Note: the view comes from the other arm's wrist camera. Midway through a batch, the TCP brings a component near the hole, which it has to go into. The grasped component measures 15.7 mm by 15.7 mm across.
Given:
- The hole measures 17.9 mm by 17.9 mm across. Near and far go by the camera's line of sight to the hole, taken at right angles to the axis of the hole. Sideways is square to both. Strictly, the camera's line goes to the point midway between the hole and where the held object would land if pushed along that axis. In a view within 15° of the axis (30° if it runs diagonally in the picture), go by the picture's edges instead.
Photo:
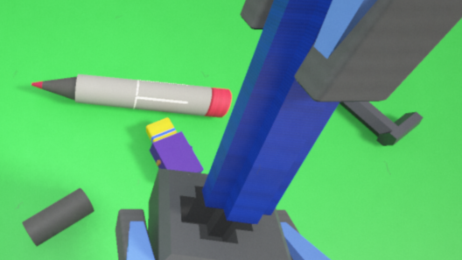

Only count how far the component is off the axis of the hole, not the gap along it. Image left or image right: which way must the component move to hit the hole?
Image left
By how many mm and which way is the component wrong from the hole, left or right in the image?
2.7 mm right
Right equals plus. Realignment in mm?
-2.7 mm
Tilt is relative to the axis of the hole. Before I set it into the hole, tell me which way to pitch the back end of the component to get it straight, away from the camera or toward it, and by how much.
Toward the camera by 11°
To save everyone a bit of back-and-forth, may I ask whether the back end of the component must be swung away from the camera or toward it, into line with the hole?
Toward
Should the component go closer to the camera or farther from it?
Closer
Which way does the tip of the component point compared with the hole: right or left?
Right
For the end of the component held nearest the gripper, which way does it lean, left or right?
left
